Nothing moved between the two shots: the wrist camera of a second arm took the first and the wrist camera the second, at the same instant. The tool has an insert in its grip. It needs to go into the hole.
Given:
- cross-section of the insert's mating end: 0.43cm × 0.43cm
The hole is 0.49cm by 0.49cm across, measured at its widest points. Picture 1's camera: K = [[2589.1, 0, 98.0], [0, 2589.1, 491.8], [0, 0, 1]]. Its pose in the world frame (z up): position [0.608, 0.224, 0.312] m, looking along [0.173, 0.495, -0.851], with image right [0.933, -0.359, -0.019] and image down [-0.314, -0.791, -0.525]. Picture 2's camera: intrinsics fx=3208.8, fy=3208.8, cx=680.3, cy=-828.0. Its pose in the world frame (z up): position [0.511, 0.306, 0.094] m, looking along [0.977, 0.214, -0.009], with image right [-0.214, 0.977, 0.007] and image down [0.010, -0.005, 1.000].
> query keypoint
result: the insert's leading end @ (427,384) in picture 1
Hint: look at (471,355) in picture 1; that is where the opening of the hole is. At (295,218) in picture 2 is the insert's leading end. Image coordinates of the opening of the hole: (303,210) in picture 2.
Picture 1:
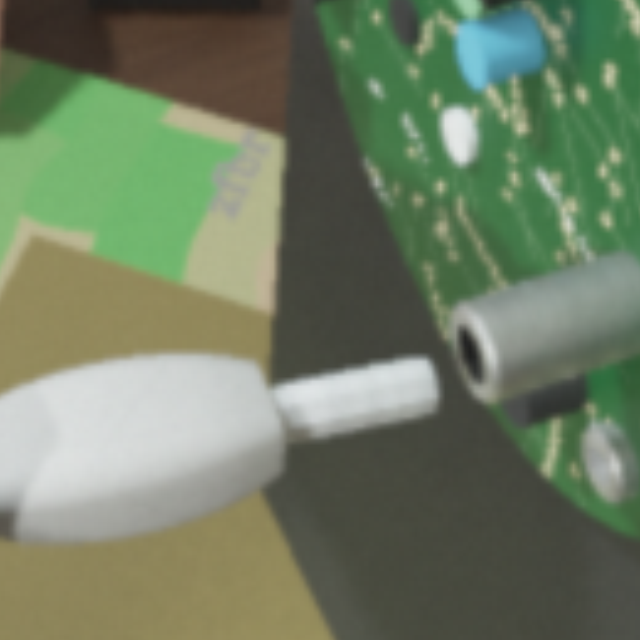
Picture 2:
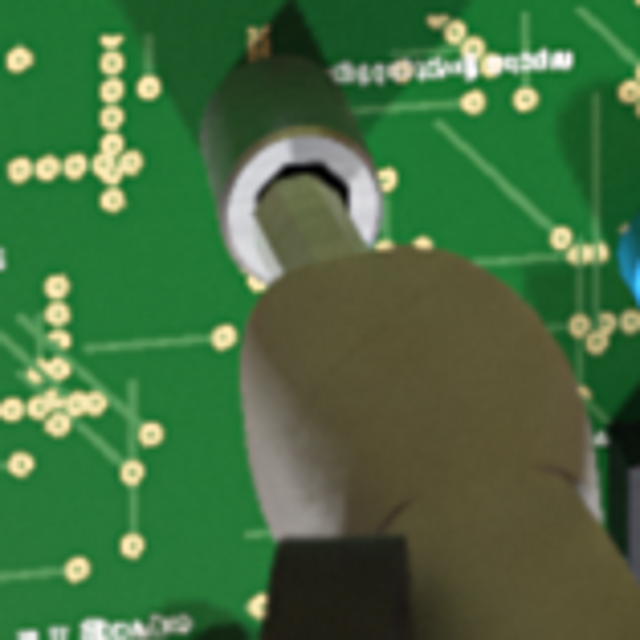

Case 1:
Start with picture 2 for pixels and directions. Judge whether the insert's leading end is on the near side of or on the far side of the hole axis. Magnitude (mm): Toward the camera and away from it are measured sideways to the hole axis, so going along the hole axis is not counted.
1.1 mm to the near side
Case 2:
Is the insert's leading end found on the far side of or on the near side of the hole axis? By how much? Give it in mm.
1.1 mm to the near side
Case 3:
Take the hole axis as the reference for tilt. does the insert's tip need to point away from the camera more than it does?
yes
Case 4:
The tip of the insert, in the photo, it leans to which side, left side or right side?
left
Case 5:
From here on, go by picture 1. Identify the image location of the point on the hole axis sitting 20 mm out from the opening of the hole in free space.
(235,434)
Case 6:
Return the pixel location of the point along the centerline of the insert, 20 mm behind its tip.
(182,435)
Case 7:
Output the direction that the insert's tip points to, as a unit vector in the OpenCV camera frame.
[0.96, -0.20, 0.17]
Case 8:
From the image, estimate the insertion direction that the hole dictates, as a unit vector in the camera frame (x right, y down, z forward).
[0.93, -0.31, 0.17]
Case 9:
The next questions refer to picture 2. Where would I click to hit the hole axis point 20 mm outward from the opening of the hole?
(348,349)
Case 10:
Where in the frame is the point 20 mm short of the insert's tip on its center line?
(387,383)
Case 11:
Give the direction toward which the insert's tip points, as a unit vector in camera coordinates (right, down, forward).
[-0.31, -0.05, 0.95]
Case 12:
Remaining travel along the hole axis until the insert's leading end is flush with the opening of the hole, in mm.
4.0 mm
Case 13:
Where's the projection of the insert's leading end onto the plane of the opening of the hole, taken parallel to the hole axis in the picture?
(287,194)
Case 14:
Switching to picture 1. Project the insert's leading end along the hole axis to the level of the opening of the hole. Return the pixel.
(474,369)
